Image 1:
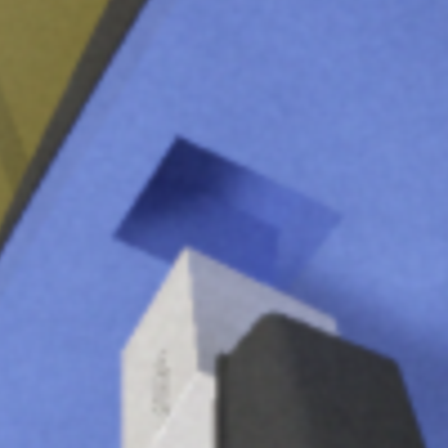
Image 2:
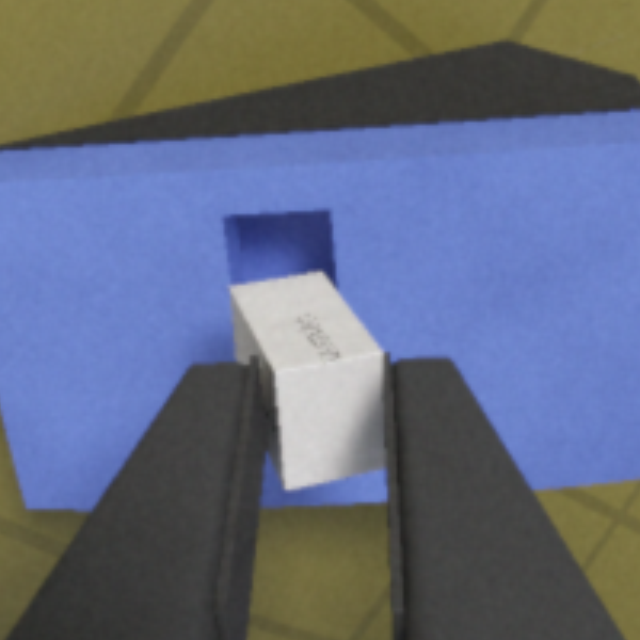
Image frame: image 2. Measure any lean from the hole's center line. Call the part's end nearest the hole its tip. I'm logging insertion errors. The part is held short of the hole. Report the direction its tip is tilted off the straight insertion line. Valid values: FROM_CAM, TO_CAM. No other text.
FROM_CAM
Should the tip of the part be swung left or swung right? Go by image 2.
It should be swung right.
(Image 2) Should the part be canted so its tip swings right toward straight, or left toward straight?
Right
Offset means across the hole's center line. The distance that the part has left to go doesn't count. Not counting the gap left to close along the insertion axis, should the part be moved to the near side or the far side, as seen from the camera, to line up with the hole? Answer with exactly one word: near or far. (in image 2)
near
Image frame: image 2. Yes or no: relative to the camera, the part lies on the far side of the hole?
Yes
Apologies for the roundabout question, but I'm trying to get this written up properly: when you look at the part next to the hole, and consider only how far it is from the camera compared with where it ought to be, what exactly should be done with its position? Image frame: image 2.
Move it closer to the camera
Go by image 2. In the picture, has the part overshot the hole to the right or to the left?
It has overshot to the right.
